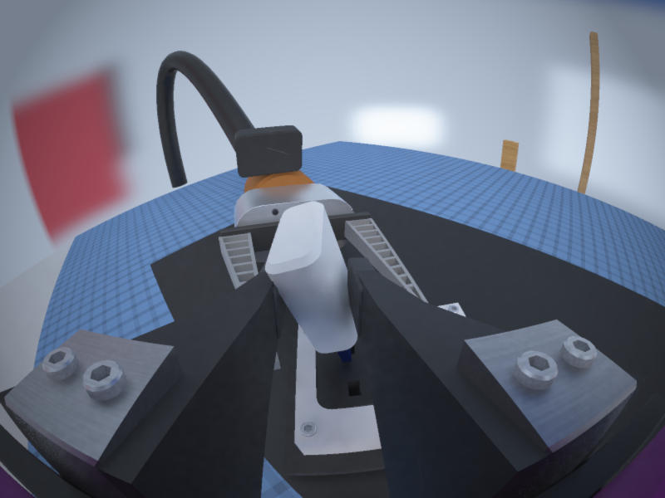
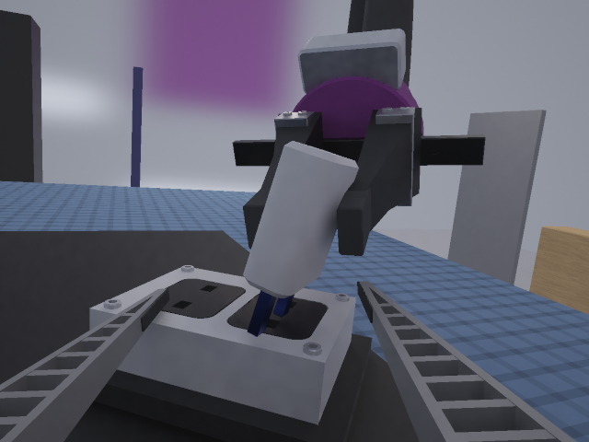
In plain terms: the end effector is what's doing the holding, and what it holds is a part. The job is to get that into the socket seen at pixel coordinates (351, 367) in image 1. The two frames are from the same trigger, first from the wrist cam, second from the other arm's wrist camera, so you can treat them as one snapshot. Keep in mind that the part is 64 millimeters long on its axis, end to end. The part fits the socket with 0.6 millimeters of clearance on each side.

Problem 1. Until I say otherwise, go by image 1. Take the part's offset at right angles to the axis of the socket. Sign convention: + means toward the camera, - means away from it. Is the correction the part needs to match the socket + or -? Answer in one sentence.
The correction is +.
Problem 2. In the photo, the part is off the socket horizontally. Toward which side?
The left side
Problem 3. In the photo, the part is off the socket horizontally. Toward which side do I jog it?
The right side
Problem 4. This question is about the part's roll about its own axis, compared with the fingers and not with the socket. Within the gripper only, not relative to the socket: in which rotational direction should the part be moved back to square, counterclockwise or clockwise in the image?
Counterclockwise
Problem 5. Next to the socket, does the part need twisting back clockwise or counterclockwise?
counterclockwise
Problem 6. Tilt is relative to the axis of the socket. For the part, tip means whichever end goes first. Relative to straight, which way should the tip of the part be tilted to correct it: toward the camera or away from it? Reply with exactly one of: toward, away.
toward
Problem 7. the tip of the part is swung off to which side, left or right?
right
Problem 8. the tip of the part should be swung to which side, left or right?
left
